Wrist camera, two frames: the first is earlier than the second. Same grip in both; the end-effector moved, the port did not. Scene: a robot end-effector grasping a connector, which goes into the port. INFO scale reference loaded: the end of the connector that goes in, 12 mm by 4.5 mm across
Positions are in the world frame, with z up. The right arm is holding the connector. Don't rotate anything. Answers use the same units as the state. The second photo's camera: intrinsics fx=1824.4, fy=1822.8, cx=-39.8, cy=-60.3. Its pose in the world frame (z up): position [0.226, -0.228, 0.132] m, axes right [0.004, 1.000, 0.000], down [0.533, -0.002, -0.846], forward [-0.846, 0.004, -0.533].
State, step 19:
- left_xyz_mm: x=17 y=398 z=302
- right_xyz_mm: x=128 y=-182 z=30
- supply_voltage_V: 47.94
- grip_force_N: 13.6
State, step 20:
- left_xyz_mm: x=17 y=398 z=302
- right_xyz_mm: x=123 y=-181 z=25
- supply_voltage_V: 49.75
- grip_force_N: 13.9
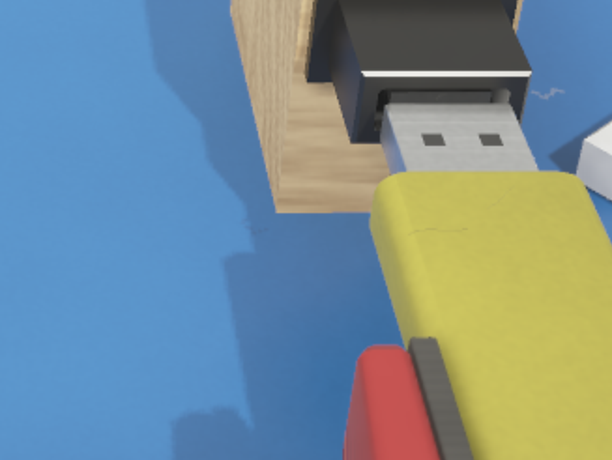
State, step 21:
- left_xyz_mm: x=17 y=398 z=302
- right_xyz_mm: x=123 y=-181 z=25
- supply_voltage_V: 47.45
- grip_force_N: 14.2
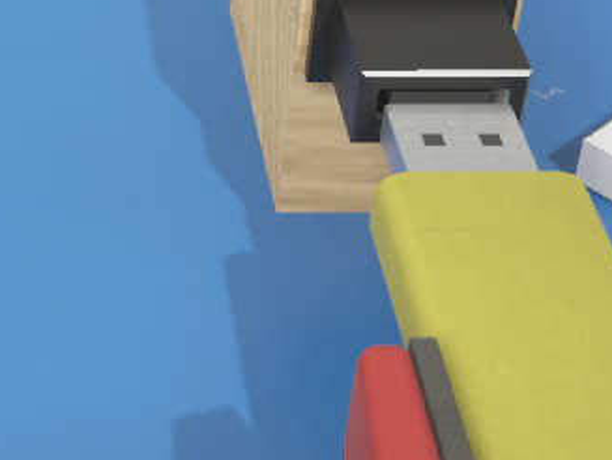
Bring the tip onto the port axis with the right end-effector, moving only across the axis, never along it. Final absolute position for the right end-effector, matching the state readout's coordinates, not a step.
x=123 y=-181 z=25
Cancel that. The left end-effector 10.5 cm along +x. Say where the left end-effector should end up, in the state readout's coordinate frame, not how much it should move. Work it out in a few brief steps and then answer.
Now at x=17 y=398 z=302
Move by x=105 y=0 z=0
x: 17 + 105 = 122
y: 398 + 0 = 398
z: 302 + 0 = 302
Answer: x=122 y=398 z=302
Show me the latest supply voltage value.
47.45 V
